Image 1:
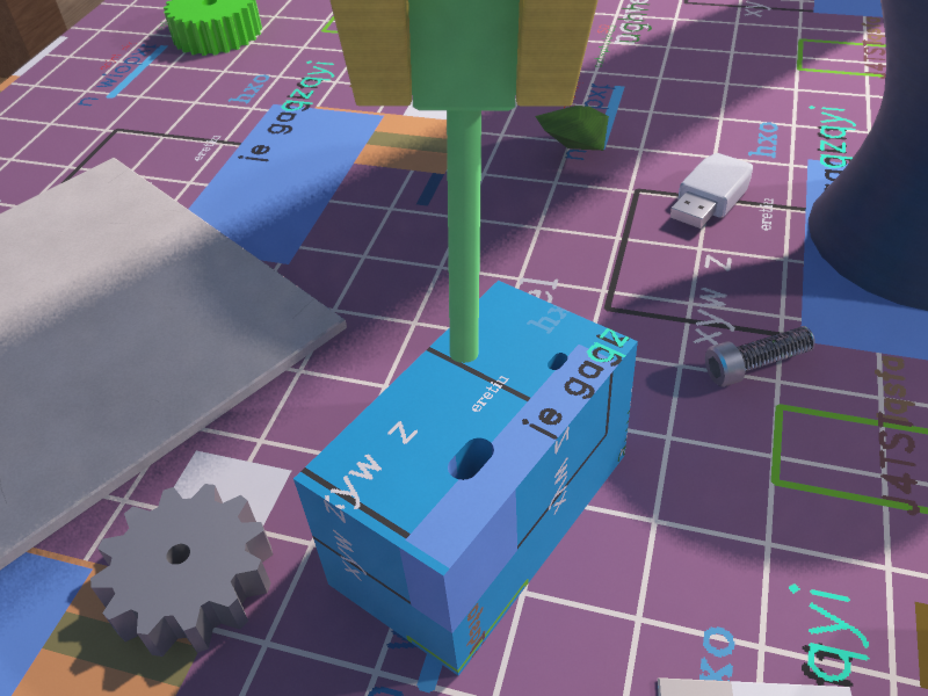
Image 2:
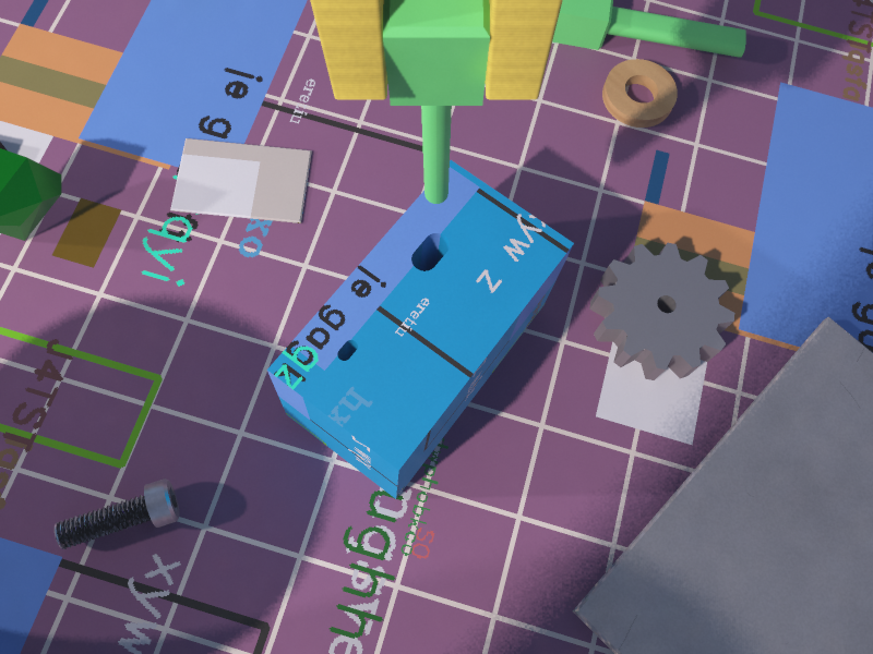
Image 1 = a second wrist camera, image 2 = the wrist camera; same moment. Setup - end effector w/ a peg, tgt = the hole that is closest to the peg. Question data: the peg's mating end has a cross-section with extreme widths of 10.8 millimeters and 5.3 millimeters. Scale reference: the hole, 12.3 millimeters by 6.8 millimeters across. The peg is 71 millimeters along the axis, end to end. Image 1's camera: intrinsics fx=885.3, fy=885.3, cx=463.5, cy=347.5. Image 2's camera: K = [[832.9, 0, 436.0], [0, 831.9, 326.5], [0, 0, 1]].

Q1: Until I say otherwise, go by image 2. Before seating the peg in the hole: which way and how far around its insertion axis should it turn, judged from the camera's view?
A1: clockwise 36.9°
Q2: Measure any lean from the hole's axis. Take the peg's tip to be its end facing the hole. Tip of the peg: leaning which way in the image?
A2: Right
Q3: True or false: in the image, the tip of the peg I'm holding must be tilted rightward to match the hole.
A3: False
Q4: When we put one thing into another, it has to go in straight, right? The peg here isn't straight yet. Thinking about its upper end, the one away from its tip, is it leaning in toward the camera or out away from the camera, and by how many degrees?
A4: In toward the camera, 8.0 degrees.
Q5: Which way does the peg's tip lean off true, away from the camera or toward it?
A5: Away
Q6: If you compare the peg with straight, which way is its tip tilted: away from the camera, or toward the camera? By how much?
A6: Away from the camera, 8.0 degrees
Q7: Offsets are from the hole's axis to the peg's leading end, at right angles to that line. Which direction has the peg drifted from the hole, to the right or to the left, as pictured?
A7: It has drifted to the left.
